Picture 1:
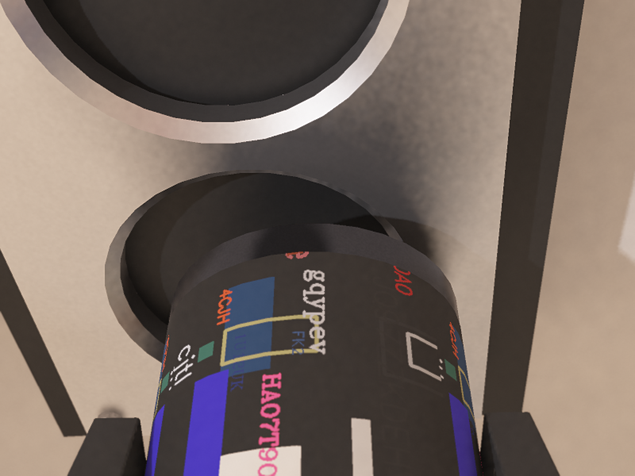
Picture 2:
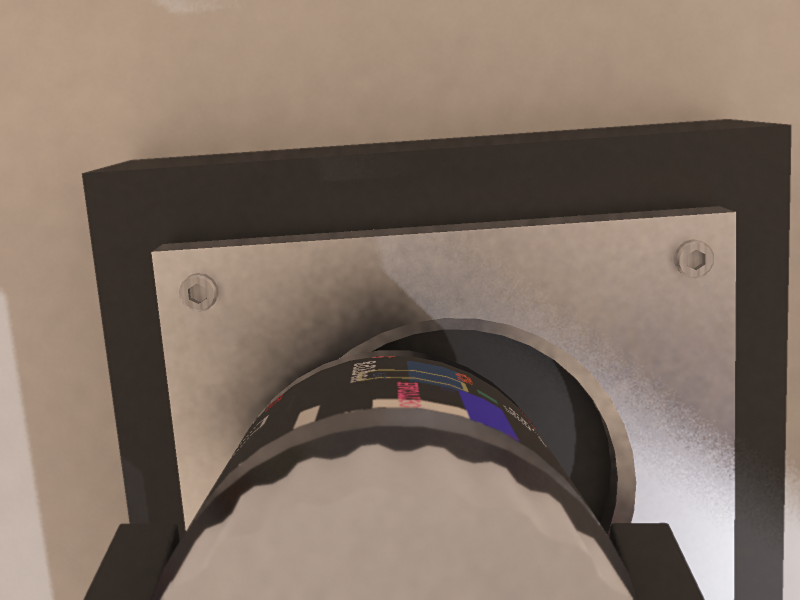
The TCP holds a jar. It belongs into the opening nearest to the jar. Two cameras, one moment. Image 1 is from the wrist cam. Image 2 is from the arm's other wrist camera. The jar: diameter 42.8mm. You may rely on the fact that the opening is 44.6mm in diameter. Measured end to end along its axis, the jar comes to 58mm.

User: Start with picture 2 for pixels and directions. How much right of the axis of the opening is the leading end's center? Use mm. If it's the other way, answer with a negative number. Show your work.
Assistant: Leading end at (392, 510), opening at (454, 494)
Gap along the axis ≈ 3.9 mm
Pushed straight in, it lands at (392, 498)
Its miss has a component of 62.7 px left
Scale that way ≈ 7.48 px/mm
Offset = 62.7 / 7.48 = 8.4 mm
Answer: -8.4
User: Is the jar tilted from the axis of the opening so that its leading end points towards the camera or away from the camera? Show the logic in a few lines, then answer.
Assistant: If it were straight, the jar would be seen about 24° from end-on
It's seen about 18° from end-on
Its rear end leans 24 - 18 = 6° towards the camera, so its leading end points away from the camera
Answer: away
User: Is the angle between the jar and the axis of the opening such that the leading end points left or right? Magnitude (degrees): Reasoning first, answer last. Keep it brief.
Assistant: Leading end at (392, 510)
20 mm back along its center line: (393, 567)
If it were straight, that would be at (392, 588)
The difference has a component of 2.7 px right
At about 9.12 px/mm, that's 2.7 / 9.12 = 0.3 mm
Its rear end leans asin(0.3 / 20) = 1° that way, so its leading end points left
Answer: left, 1°
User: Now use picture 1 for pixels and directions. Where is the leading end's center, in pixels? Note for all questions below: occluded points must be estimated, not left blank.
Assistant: (314, 309)
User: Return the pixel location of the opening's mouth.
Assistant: (261, 294)
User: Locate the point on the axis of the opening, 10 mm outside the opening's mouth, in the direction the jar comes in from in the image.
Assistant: (257, 343)
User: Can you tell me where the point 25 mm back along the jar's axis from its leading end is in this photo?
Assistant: (313, 462)
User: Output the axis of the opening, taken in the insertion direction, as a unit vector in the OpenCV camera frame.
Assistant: [0.00, -0.65, 0.76]
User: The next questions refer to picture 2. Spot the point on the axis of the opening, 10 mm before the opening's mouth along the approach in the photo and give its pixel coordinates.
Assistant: (459, 527)
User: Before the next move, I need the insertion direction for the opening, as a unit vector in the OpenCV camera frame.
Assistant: [-0.01, -0.21, 0.98]
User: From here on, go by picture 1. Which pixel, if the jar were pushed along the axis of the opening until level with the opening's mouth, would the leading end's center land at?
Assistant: (314, 291)
